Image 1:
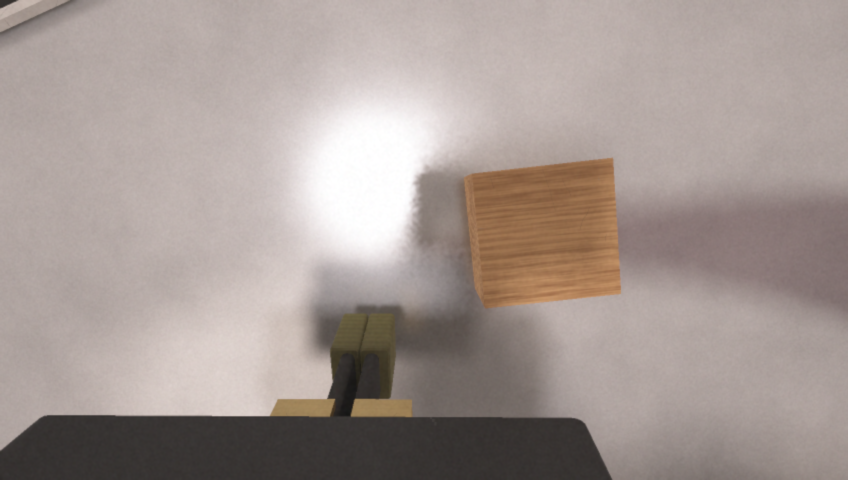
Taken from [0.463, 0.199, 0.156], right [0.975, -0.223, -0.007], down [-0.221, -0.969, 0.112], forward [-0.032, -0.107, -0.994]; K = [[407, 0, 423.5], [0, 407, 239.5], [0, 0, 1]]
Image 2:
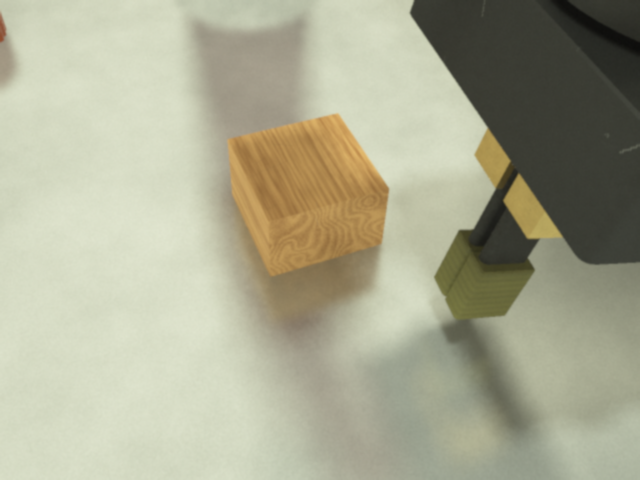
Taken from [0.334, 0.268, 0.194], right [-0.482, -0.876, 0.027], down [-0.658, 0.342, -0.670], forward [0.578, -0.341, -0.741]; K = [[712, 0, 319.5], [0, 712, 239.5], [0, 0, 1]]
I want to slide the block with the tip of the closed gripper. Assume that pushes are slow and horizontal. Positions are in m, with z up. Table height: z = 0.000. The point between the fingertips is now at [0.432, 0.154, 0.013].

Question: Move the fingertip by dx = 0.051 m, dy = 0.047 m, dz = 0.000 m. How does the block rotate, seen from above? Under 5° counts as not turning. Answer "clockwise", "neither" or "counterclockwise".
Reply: clockwise

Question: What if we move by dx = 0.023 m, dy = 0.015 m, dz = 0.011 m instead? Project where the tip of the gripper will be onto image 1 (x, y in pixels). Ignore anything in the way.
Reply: [422, 290]

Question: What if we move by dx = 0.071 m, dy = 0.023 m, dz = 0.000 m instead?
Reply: [549, 231]
